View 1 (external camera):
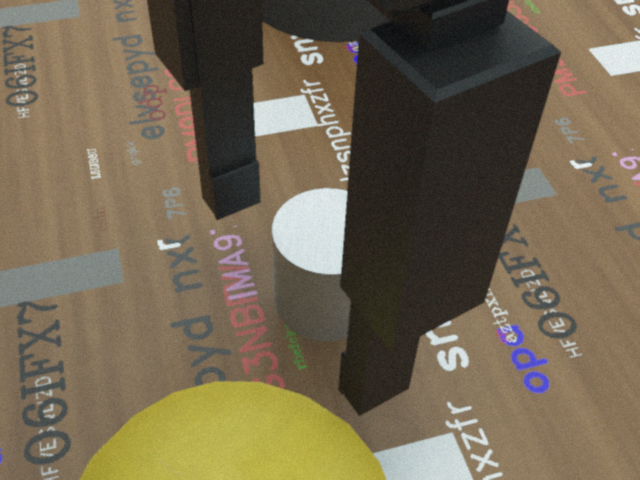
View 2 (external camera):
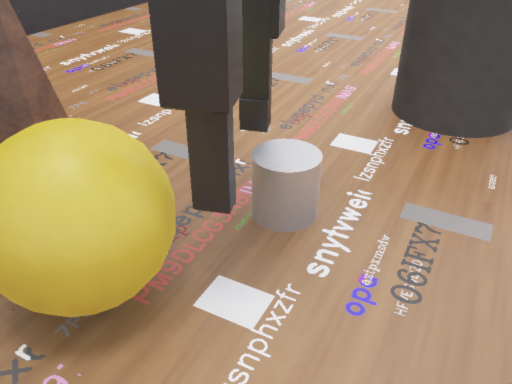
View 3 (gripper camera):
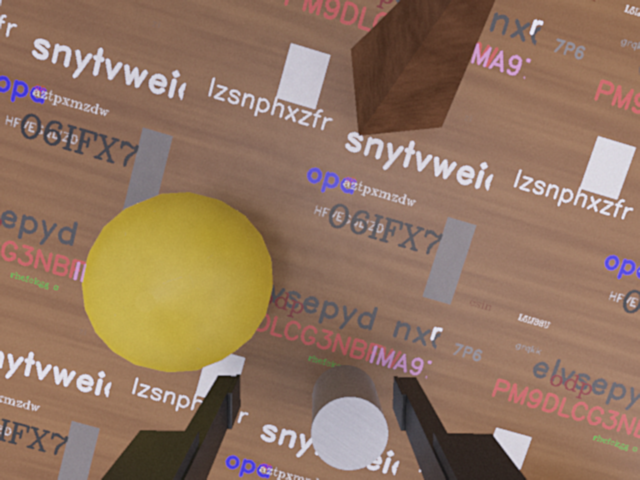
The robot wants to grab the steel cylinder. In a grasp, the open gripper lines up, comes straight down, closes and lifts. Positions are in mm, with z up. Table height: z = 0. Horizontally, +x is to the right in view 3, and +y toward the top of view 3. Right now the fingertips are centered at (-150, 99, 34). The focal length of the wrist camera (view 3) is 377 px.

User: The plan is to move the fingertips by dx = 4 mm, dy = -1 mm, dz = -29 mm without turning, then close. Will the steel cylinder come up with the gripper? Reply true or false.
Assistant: false
